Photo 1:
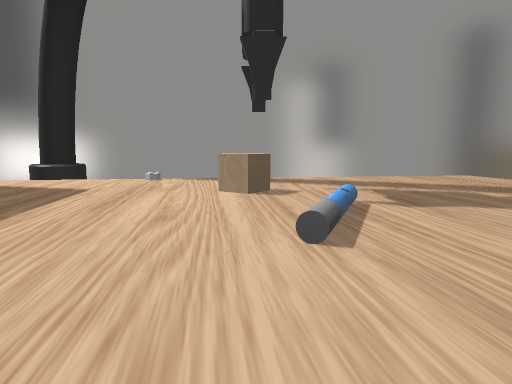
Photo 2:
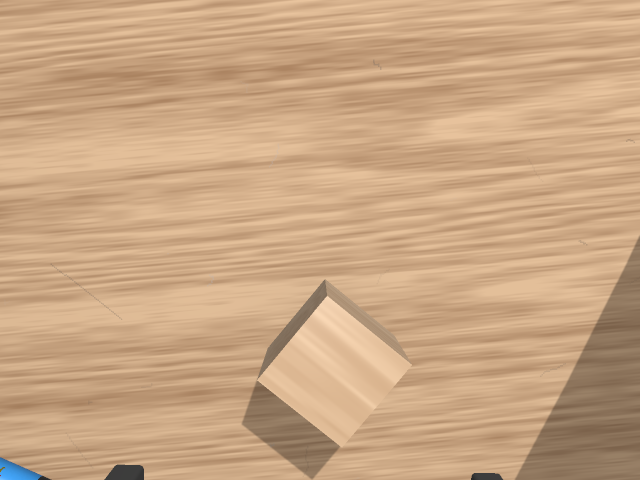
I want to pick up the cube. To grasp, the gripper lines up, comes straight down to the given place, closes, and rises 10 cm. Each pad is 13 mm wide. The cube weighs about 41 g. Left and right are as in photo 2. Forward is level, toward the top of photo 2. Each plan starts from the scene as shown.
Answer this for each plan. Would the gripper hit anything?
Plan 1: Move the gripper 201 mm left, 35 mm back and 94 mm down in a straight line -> Yes
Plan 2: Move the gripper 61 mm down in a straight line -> No
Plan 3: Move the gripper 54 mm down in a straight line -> No
